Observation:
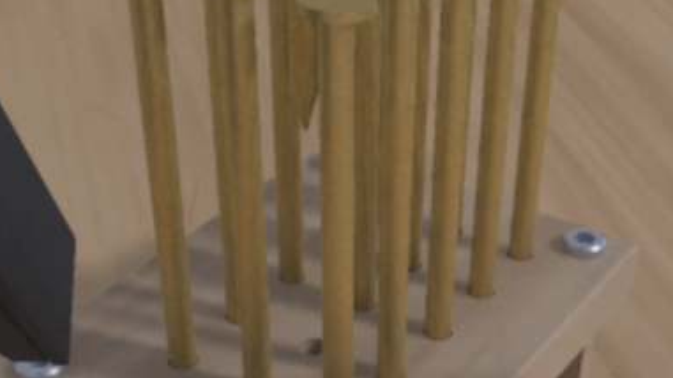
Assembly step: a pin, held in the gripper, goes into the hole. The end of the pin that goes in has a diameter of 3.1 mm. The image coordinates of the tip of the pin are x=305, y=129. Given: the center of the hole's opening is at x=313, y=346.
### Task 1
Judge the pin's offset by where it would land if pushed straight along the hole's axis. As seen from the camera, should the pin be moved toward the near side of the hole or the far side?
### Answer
near
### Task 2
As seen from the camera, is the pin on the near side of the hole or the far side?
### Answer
far
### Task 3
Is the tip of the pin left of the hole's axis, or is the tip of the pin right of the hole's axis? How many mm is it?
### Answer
left, 0.3 mm
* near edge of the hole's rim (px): x=313, y=355
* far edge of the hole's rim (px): x=313, y=337
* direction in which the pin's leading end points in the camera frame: [-0.05, 0.75, 0.66]
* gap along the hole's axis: 22.1 mm
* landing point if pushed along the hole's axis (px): x=309, y=302
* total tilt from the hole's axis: 0°
